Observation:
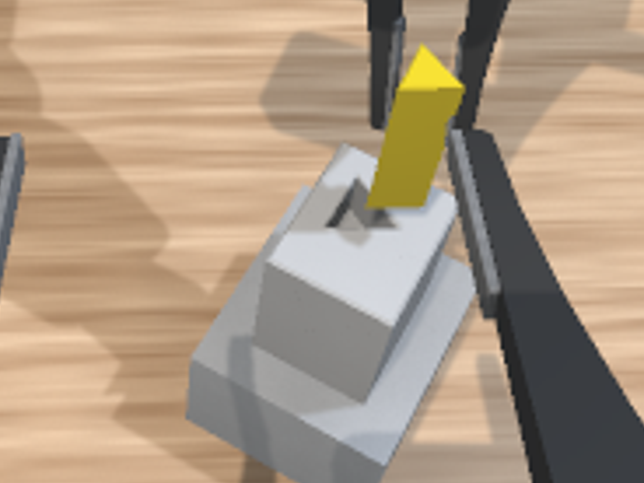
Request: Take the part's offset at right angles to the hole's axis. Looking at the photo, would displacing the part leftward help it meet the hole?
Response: Yes
